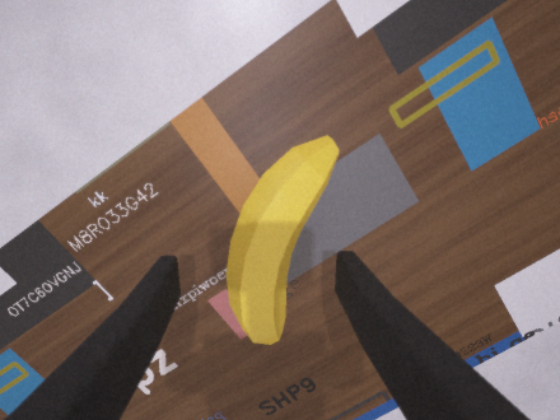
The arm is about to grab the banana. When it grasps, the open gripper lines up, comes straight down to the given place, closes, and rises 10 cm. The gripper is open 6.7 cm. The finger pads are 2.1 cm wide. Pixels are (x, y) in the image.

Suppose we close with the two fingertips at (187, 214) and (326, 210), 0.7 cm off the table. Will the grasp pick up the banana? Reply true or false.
true
